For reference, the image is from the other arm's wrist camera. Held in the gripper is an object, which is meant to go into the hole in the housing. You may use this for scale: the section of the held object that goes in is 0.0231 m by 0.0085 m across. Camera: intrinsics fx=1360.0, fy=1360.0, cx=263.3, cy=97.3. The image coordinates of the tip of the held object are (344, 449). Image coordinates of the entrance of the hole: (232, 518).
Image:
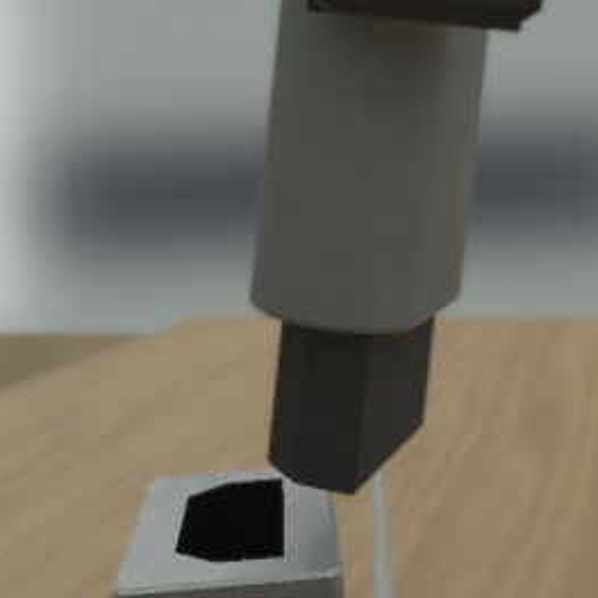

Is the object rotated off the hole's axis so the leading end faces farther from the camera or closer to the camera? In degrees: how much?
Farther, 4°
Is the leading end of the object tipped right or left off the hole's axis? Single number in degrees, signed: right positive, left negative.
-11
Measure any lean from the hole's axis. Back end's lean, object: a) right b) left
a
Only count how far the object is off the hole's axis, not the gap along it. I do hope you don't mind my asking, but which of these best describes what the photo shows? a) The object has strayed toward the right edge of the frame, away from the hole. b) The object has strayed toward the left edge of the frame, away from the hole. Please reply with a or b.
a
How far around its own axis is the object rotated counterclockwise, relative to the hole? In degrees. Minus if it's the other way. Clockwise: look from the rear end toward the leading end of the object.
-20
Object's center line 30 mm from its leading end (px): (381, 104)
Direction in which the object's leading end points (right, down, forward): [-0.10, 0.99, 0.04]
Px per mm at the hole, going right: 11.6
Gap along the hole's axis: 5 mm
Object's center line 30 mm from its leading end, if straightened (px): (312, 103)
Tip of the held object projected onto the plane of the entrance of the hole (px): (349, 505)
